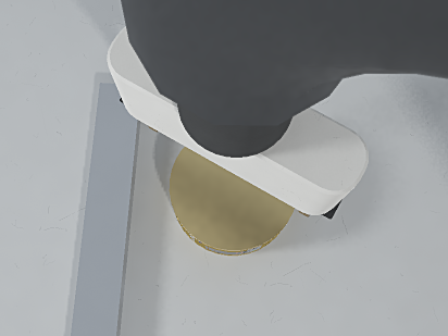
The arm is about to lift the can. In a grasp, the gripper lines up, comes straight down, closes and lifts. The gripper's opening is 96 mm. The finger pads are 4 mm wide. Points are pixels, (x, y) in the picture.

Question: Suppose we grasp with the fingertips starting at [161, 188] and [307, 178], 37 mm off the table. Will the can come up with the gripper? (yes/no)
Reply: no
